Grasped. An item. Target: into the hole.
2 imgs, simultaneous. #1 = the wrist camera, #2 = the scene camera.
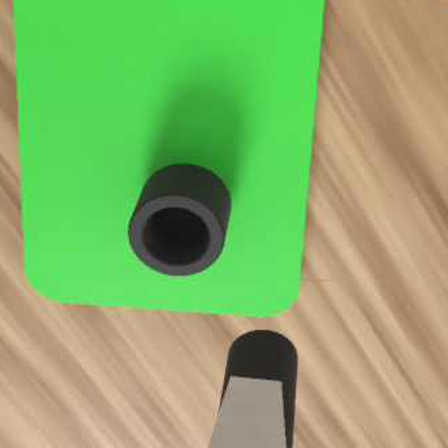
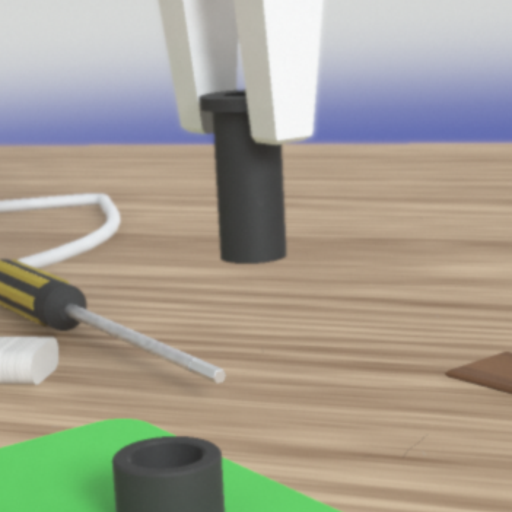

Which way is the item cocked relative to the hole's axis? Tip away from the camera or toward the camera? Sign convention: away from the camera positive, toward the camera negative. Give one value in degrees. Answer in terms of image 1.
0
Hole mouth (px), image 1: (176, 236)
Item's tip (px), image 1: (262, 358)
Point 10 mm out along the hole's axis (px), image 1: (166, 268)
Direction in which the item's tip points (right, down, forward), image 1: [0.00, -0.36, 0.93]
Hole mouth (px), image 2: (166, 454)
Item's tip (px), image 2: (253, 256)
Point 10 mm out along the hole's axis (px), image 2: (162, 395)
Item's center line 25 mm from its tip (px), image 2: (245, 102)
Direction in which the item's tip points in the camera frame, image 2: [0.06, 0.97, 0.23]
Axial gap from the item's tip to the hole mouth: 30 mm
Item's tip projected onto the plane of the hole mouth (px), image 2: (262, 429)
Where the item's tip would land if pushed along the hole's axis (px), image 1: (275, 250)
